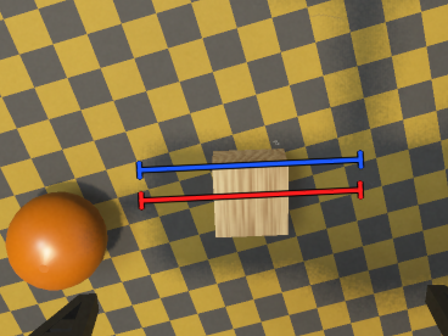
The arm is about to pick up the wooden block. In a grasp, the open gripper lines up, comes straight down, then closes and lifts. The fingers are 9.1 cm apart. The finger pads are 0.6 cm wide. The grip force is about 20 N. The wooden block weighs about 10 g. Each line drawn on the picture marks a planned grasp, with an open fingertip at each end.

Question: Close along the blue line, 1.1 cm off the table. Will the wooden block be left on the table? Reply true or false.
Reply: false
